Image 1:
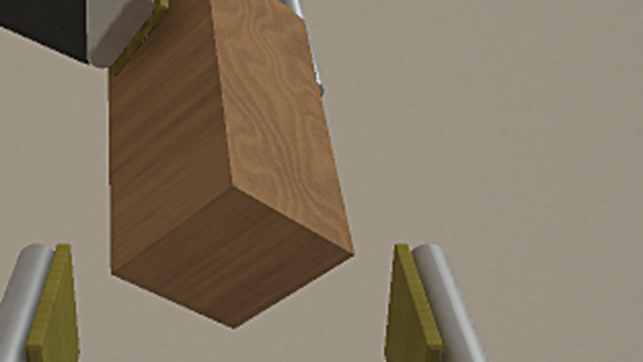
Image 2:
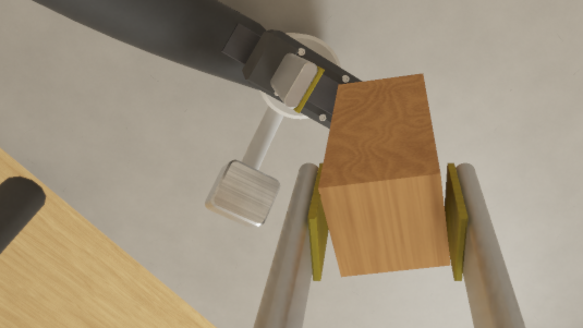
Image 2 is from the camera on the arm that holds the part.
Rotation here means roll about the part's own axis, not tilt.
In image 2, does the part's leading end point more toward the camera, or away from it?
away
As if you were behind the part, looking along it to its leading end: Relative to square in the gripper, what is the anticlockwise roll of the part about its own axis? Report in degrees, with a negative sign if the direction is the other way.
+8
